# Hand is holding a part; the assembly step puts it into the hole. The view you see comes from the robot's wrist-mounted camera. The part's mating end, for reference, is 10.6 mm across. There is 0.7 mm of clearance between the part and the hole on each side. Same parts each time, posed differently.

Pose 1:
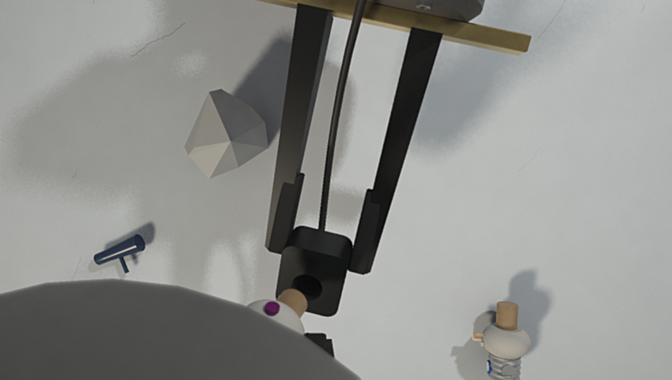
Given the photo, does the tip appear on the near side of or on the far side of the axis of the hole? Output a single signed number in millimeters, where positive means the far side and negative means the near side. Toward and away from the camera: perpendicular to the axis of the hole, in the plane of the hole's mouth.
-2.2
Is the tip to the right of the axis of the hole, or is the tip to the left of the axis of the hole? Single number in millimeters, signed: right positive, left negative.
-2.8
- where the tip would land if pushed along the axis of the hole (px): (301, 281)
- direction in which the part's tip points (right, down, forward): [0.34, -0.37, 0.86]

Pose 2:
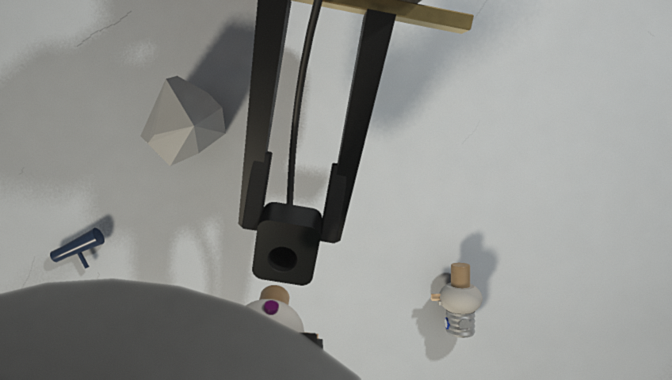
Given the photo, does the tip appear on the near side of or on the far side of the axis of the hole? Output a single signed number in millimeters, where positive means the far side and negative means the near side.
0.0
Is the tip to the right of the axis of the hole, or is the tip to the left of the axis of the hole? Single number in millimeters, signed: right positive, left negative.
0.0
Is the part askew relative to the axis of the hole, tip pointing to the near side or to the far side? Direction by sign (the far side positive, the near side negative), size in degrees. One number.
0
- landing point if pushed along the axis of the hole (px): (282, 259)
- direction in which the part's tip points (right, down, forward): [0.02, -0.43, 0.90]

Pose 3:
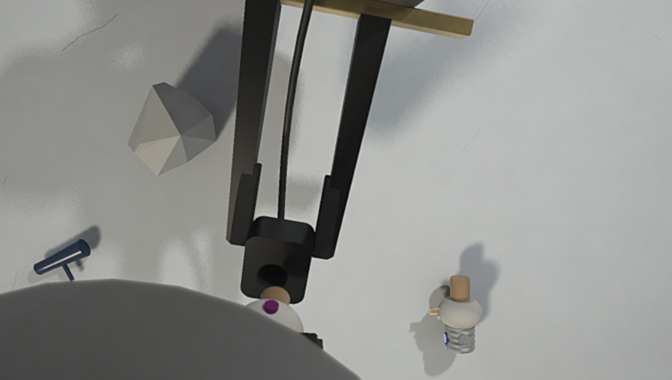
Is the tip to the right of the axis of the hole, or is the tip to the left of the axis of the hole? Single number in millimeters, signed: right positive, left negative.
2.8
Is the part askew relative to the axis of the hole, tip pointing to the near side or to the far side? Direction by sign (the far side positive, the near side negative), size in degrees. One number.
2
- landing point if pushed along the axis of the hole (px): (279, 278)
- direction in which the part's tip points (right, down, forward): [0.03, -0.40, 0.92]

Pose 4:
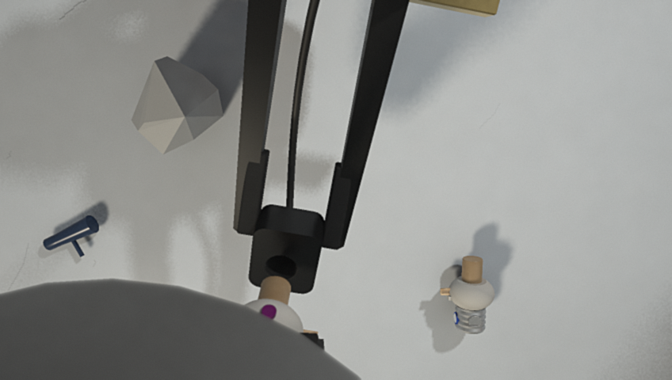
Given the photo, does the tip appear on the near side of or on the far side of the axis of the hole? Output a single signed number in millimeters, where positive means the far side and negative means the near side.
-1.5
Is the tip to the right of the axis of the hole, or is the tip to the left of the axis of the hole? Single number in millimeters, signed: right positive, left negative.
-0.3
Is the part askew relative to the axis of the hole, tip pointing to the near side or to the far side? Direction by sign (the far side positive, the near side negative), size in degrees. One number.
-7
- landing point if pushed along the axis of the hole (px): (280, 265)
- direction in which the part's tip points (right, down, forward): [0.07, -0.62, 0.78]

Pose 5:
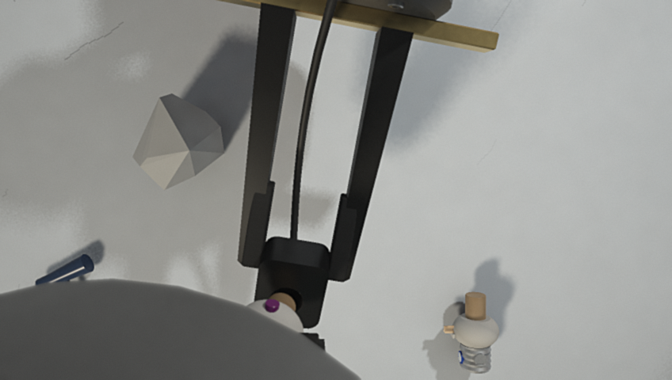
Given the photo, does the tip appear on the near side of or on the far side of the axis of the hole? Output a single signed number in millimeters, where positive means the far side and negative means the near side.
0.4
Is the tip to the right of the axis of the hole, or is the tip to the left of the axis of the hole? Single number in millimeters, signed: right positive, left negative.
-1.4
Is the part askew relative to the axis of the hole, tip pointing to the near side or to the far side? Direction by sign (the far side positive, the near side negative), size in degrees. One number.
8
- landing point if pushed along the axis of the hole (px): (282, 301)
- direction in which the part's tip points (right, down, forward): [0.13, -0.28, 0.95]

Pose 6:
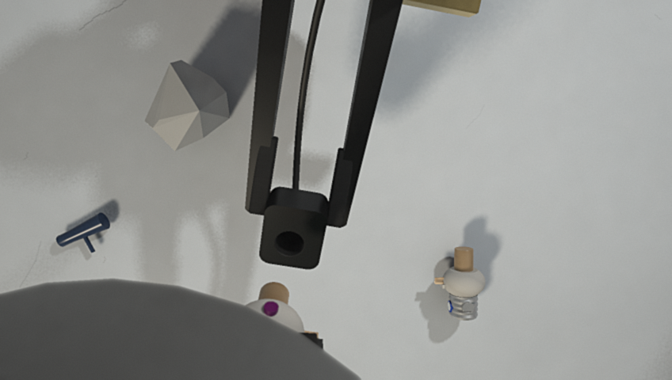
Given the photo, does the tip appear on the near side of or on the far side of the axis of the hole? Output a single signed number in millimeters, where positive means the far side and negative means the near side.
2.8
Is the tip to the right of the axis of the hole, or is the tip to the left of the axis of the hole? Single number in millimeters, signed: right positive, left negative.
-2.1
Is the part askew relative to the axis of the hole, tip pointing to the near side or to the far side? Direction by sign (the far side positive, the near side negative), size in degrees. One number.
-2
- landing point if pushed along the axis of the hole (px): (283, 248)
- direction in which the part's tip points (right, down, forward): [0.01, -0.49, 0.87]

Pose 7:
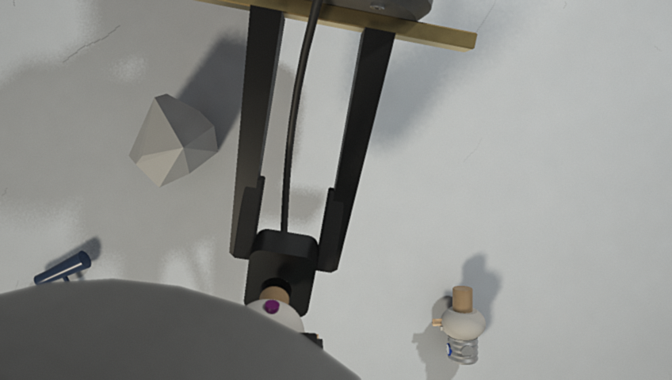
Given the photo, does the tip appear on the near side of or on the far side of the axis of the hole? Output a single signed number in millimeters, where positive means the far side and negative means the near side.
-3.8
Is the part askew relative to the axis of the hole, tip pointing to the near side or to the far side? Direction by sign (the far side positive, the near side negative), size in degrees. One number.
2
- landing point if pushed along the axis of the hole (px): (277, 283)
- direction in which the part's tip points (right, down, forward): [0.00, -0.40, 0.92]
